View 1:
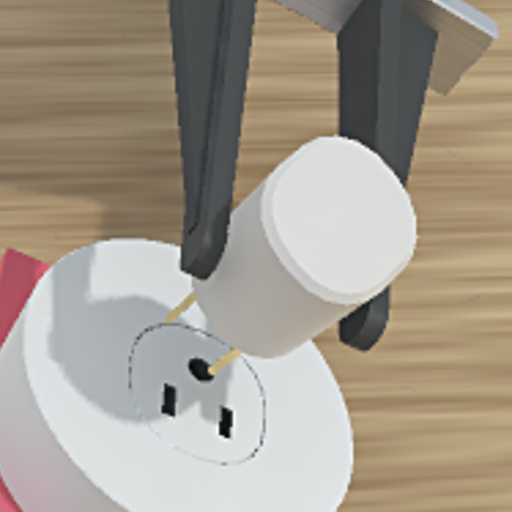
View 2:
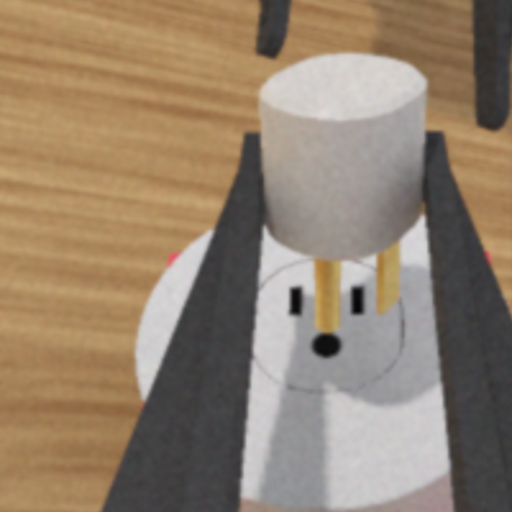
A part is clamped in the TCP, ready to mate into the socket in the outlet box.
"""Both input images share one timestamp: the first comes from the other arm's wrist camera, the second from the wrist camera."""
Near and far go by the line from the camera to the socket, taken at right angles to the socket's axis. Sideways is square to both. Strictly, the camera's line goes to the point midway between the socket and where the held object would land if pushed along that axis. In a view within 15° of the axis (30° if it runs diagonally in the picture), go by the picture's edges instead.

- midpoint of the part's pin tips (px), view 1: [214, 324]
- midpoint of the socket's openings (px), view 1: [199, 391]
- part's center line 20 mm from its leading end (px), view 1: [264, 282]
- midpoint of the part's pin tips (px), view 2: [344, 310]
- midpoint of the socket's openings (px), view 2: [326, 320]
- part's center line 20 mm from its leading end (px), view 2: [344, 215]
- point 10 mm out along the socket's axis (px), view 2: [325, 288]
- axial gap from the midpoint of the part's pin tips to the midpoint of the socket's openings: 11.9 mm
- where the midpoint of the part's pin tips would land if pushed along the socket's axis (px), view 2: [345, 348]
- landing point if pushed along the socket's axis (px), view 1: [185, 360]

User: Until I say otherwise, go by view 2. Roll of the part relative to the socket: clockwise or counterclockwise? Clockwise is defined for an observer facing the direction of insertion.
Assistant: clockwise

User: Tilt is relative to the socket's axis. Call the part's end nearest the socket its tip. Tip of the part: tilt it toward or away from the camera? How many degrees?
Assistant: Away, 17.9°

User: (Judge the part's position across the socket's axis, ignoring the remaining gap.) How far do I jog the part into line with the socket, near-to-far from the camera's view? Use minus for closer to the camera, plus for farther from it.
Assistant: +6.8 mm

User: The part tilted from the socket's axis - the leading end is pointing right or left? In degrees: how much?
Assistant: 0.6° left

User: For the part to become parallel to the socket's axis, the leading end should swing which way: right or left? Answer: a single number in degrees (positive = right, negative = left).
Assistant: +0.6

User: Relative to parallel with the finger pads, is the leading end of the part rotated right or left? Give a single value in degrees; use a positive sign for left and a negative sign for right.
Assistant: +0.3

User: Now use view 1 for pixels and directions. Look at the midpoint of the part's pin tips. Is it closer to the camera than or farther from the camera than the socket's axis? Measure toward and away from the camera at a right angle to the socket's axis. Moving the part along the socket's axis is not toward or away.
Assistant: farther

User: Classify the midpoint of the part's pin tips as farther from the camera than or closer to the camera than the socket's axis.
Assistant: farther
